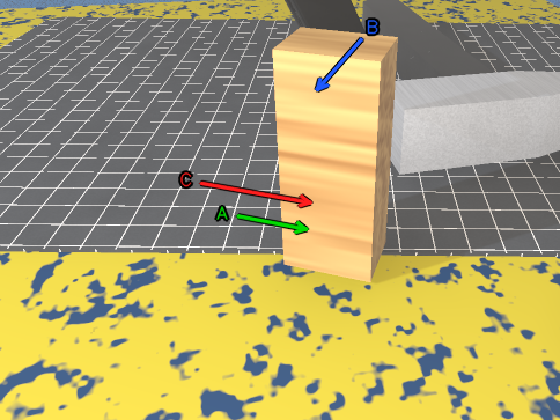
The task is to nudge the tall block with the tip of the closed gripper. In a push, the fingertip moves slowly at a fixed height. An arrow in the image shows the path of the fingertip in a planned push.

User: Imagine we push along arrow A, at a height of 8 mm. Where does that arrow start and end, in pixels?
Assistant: From (238, 216) to (305, 229)

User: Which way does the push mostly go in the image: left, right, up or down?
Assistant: right

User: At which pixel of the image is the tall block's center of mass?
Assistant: (336, 159)

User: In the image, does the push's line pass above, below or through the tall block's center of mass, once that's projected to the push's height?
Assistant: Through it

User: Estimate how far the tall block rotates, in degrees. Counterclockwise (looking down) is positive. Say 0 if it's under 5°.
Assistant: 0
